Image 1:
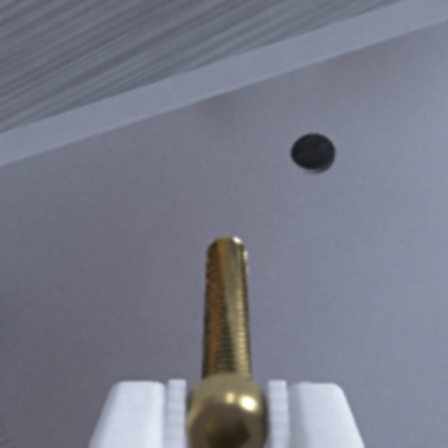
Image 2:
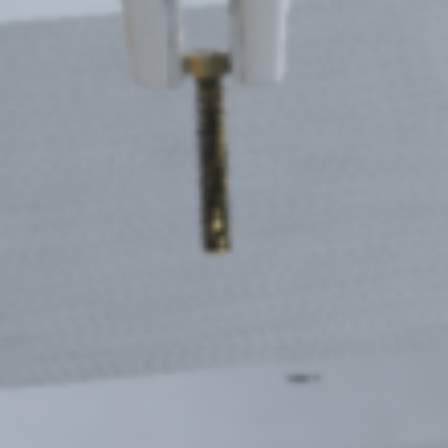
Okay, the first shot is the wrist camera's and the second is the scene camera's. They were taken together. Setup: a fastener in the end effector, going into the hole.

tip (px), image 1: (226, 252)
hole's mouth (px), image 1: (313, 154)
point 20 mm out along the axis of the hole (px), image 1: (327, 226)
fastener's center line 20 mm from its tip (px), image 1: (226, 358)
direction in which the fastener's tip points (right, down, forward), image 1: [-0.01, -0.27, 0.96]
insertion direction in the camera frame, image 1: [-0.01, -0.27, 0.96]
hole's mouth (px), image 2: (302, 378)
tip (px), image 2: (216, 251)
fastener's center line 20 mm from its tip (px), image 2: (210, 121)
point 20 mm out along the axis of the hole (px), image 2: (296, 251)
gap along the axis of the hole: 20.8 mm
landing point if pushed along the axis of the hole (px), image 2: (222, 384)
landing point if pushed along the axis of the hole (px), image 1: (226, 173)
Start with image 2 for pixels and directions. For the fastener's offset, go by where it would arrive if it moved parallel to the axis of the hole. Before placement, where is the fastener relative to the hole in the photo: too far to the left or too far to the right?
It's too far to the left.
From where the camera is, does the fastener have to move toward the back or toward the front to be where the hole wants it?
back
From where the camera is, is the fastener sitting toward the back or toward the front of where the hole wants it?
front
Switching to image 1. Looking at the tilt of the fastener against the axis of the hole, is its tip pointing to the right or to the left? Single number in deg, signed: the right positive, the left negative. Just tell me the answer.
0
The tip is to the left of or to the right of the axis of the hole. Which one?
left
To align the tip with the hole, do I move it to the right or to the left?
right
